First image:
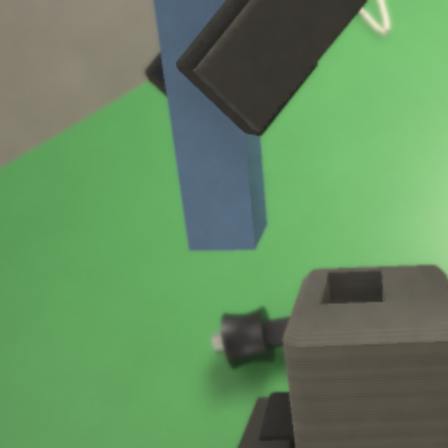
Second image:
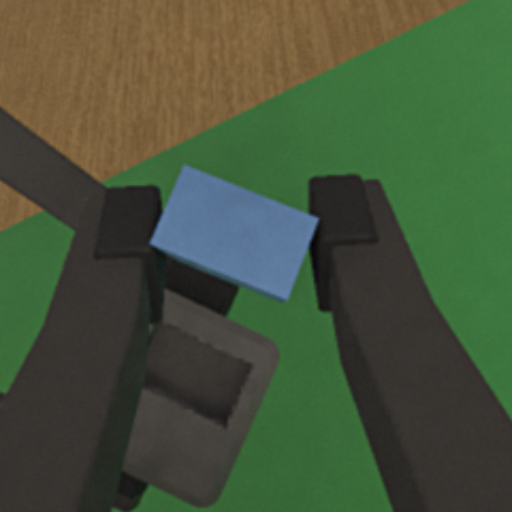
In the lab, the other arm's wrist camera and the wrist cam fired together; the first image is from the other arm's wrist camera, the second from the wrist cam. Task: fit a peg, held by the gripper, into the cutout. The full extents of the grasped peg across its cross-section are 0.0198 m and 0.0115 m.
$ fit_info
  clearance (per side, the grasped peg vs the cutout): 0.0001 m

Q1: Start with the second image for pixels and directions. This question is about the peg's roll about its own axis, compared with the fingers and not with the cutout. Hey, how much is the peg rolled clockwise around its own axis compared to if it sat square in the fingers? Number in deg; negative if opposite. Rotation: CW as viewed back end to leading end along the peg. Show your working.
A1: Across its leading end, its midline runs from [192, 231] to [293, 272]
Square in the fingers, that would run from [187, 255] to [296, 248]
So it's rolled about 25° clockwise
=> 25
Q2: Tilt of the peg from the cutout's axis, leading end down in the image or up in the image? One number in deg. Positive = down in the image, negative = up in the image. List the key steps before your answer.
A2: Leading end at [242, 251]
30 mm back along its center line: [237, 237]
If it were straight, that would be at [242, 229]
The difference has a component of 7.7 px down in the image
At about 6.87 px/mm, that's 7.7 / 6.87 = 1.1 mm
Its back end leans asin(1.1 / 30) = 2° that way, so its leading end points up in the image
=> -2
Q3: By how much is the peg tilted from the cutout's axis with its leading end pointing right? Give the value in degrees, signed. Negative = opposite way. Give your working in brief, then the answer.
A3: Leading end at [242, 251]
30 mm back along its center line: [237, 237]
If it were straight, that would be at [242, 229]
The difference has a component of 5.2 px left
At about 6.85 px/mm, that's 5.2 / 6.85 = 0.8 mm
Its back end leans asin(0.8 / 30) = 2° that way, so its leading end points right
=> 2
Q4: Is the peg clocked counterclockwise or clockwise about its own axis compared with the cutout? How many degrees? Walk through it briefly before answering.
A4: Across its leading end, its midline runs from [192, 231] to [293, 272]
Matched to the cutout, that would run from [193, 228] to [291, 275]
So it's rolled about 3° counterclockwise
=> 3 degrees counterclockwise
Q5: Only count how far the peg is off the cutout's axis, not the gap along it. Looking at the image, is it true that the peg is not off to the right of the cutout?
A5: No
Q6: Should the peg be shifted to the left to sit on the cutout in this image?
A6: Yes
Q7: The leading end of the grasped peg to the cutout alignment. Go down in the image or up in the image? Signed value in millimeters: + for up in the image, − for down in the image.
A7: -21.2
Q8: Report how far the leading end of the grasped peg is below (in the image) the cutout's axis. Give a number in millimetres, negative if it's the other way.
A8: -21.2
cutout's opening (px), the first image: [353, 284]
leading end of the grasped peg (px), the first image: [231, 236]
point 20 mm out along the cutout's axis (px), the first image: [348, 184]
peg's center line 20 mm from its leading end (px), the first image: [219, 125]
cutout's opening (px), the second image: [190, 372]
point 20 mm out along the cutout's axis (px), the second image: [182, 376]
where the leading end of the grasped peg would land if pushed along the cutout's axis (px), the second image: [242, 258]
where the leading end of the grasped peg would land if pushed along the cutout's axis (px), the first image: [239, 289]
